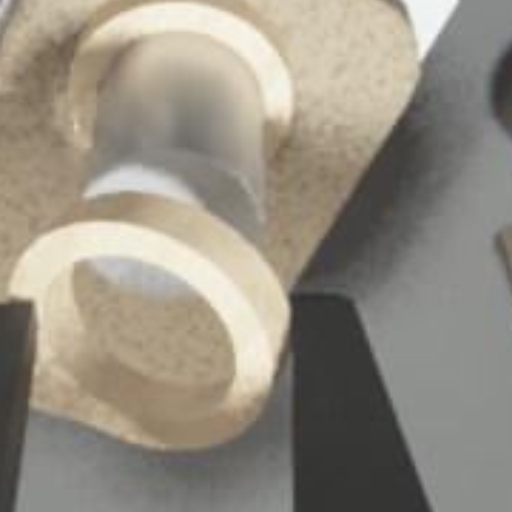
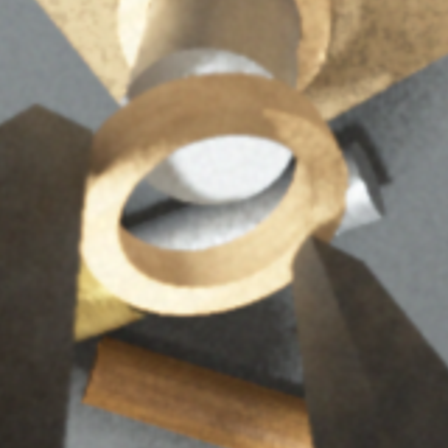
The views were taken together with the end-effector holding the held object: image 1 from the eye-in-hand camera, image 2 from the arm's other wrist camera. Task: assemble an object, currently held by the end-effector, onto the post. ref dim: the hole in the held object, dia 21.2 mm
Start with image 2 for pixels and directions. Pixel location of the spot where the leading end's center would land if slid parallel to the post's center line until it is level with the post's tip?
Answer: (212, 120)
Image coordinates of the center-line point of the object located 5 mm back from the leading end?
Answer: (214, 208)
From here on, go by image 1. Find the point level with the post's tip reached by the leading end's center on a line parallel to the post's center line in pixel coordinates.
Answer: (170, 236)
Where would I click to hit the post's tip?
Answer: (170, 226)
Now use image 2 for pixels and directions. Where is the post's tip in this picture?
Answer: (206, 129)
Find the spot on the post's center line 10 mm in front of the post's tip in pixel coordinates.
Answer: (198, 173)
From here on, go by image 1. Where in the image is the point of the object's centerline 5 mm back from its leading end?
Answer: (143, 334)
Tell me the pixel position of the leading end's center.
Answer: (164, 306)
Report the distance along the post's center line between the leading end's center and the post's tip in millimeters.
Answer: 13 mm
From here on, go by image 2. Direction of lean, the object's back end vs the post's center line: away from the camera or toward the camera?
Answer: away
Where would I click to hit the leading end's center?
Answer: (202, 177)
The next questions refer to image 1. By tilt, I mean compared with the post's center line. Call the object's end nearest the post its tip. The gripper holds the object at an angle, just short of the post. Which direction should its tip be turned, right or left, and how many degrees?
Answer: Left, 21 degrees
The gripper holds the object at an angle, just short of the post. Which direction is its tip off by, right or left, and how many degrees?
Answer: Right, 21 degrees
